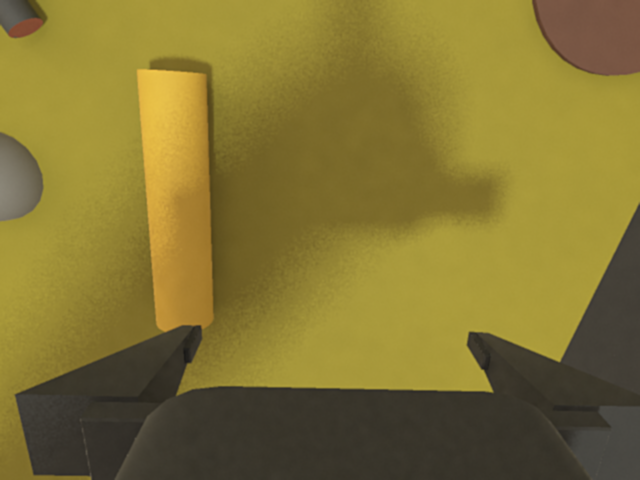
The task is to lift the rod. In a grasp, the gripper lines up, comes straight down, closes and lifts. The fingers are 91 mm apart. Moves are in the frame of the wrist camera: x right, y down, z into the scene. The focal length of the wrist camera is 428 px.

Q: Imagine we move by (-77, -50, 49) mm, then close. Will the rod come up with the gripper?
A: No.

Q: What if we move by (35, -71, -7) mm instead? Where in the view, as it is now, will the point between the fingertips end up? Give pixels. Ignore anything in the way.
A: (442, 121)

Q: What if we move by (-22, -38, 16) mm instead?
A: (276, 227)

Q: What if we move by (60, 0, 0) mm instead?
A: (509, 334)

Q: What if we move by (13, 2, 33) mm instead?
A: (364, 321)

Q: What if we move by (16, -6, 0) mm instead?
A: (381, 317)

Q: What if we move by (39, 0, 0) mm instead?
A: (449, 334)

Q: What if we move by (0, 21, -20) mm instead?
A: (338, 420)
